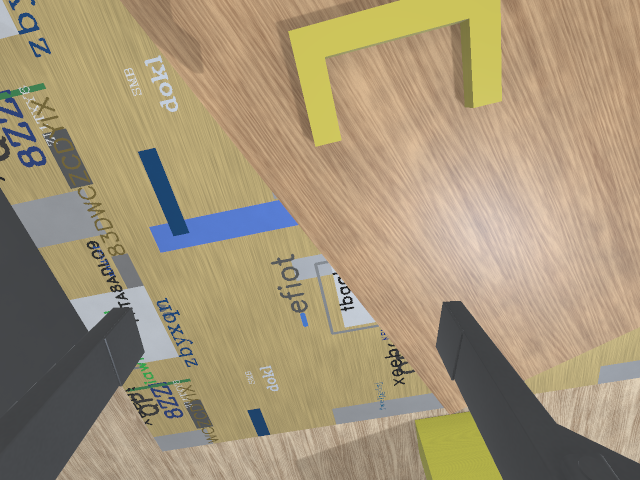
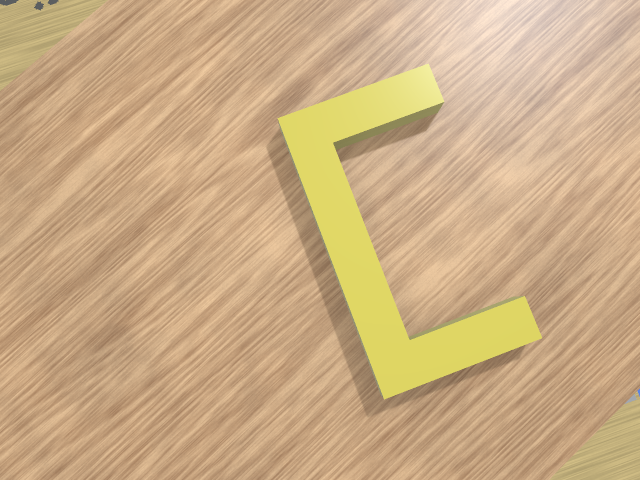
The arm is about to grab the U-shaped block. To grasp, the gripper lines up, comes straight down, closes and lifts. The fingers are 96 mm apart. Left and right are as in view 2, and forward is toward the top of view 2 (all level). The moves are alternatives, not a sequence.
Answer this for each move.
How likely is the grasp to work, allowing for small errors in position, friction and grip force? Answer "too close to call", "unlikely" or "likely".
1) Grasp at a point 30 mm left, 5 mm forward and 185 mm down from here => too close to call
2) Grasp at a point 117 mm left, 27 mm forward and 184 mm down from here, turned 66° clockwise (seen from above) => likely
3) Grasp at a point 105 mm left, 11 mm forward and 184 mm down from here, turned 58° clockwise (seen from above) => likely
